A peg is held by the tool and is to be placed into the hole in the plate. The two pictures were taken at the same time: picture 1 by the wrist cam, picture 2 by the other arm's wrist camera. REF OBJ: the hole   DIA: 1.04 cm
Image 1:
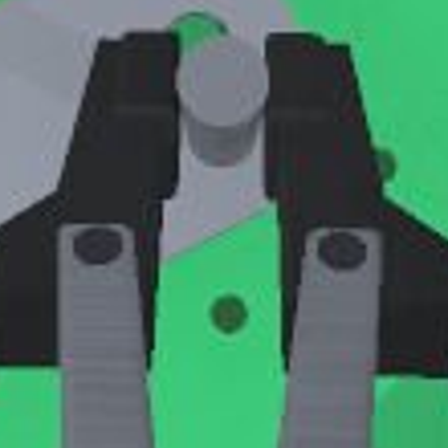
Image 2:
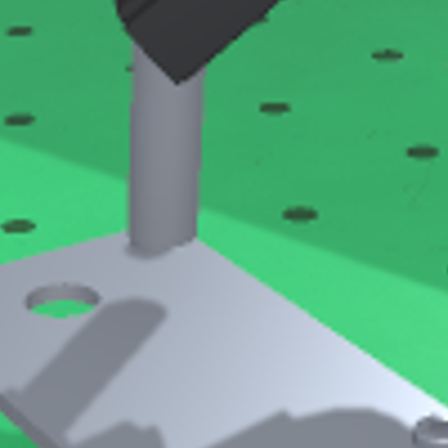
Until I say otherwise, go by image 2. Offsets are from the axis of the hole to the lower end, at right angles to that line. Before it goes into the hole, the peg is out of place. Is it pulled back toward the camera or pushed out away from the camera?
Pushed out

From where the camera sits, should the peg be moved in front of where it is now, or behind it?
in front

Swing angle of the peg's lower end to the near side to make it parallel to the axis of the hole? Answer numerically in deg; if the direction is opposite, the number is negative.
-2

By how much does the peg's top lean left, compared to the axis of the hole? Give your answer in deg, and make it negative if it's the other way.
-3

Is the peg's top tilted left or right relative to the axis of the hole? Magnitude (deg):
3° right
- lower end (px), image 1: (221, 133)
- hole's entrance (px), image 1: (196, 46)
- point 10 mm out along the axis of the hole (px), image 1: (193, 30)
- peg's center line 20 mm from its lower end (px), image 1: (222, 114)
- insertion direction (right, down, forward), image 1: [0.04, 0.29, 0.96]
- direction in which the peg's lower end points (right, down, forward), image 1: [0.01, 0.24, 0.97]
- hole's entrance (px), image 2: (62, 300)
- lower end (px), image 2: (162, 233)
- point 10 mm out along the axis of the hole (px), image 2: (59, 233)
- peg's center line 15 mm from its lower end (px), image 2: (166, 129)
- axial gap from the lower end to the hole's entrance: 0.7 cm
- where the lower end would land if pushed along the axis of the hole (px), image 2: (162, 282)
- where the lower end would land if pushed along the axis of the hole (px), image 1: (223, 141)

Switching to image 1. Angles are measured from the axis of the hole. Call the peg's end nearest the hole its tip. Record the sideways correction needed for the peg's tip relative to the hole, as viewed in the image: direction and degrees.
Right, 2°

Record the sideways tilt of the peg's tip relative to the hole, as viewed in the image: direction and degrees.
Left, 2°

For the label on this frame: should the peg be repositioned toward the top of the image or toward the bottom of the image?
Top
